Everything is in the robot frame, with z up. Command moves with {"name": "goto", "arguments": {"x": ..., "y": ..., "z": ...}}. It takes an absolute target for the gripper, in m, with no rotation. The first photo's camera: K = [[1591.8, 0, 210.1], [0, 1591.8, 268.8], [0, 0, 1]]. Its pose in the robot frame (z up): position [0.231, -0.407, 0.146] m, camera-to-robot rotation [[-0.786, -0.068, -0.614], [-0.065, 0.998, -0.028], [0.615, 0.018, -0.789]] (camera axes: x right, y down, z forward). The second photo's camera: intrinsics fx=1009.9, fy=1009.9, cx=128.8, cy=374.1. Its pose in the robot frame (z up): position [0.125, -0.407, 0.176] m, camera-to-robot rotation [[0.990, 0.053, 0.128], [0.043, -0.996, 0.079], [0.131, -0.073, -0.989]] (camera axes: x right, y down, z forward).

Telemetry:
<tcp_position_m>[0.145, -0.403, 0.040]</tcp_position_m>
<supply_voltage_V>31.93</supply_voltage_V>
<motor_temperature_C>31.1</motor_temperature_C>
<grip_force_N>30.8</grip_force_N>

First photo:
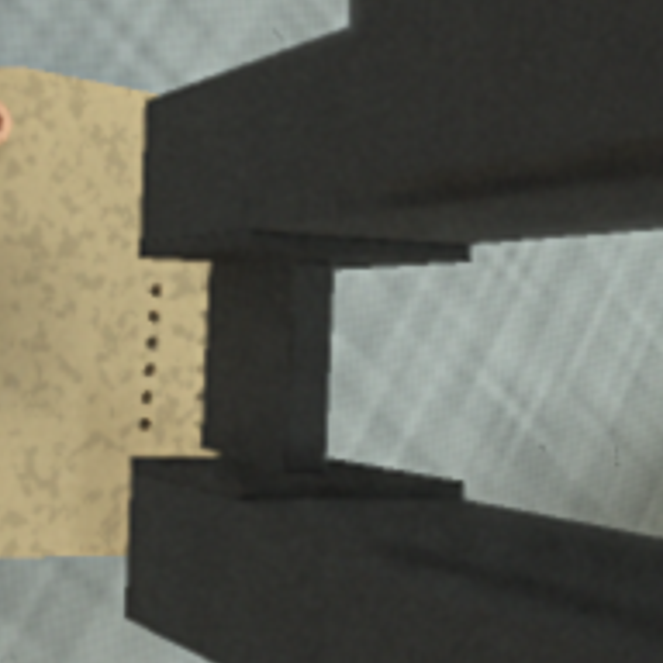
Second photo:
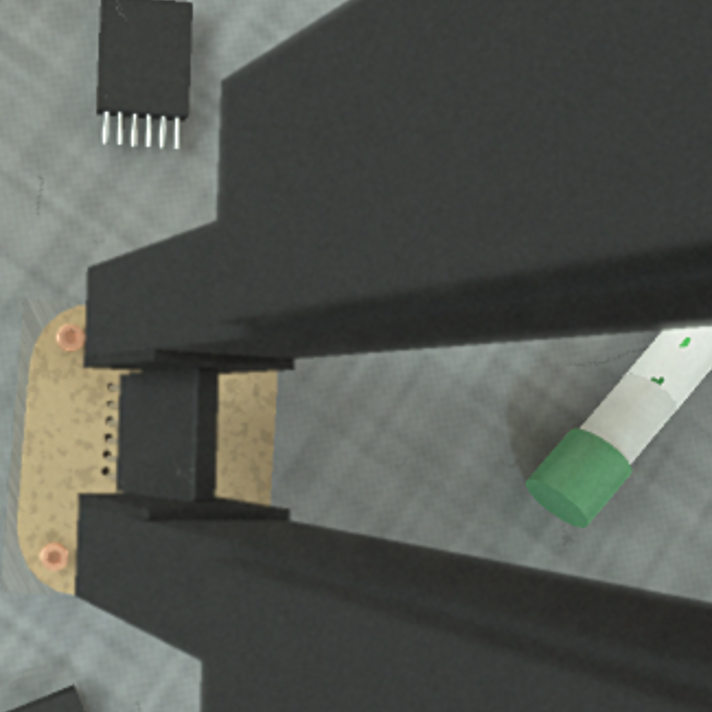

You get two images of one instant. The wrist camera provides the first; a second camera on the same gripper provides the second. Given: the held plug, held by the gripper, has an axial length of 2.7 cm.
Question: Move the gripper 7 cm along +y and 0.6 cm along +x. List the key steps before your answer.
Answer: Now at [0.145, -0.403, 0.040]
Move by [0.006, 0.070, 0.000]
x: 0.145 + 0.006 = 0.151
y: -0.403 + 0.070 = -0.333
z: 0.040 + 0.000 = 0.040
Answer: {"name": "goto", "arguments": {"x": 0.151, "y": -0.333, "z": 0.040}}

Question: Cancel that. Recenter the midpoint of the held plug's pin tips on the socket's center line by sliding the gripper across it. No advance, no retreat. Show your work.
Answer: Now at [0.145, -0.403, 0.040]
Move by [0.001, 0.001, 0.000]
x: 0.145 + 0.001 = 0.146
y: -0.403 + 0.001 = -0.402
z: 0.040 + 0.000 = 0.040
Answer: {"name": "goto", "arguments": {"x": 0.146, "y": -0.402, "z": 0.040}}

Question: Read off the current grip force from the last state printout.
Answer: 30.8 N
